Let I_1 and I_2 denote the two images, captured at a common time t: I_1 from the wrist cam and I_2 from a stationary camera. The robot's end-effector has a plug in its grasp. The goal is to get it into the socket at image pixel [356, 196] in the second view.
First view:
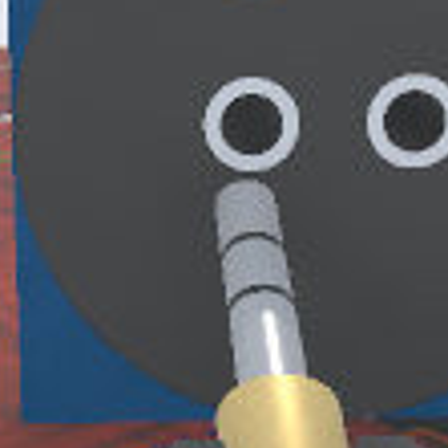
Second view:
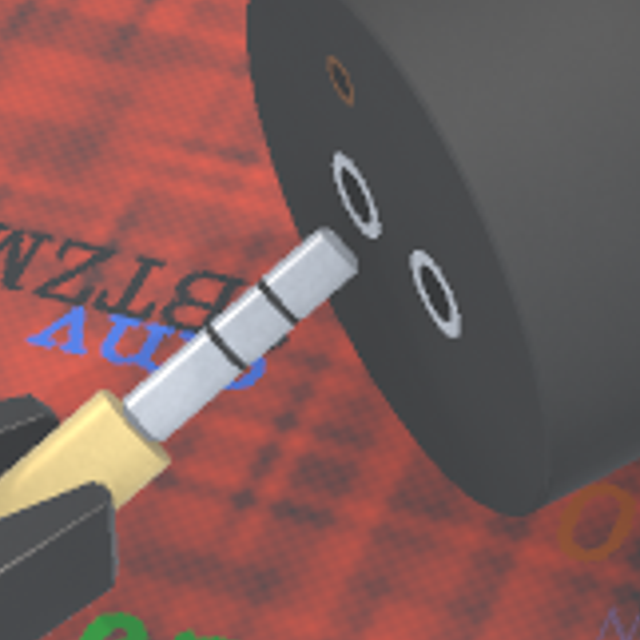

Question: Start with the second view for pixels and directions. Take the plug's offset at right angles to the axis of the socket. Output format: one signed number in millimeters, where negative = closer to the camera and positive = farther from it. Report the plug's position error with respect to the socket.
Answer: 6

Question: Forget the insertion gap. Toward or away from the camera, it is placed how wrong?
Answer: Too far away from the camera

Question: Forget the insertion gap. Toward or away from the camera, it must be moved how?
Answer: Toward the camera

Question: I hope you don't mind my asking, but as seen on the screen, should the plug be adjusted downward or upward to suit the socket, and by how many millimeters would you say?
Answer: Upward, 4 mm

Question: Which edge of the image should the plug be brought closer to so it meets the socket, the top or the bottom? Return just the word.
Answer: top

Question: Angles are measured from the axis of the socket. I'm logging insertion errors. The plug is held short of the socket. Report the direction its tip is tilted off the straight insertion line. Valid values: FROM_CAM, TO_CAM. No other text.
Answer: TO_CAM

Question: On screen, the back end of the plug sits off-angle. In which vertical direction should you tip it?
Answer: Up
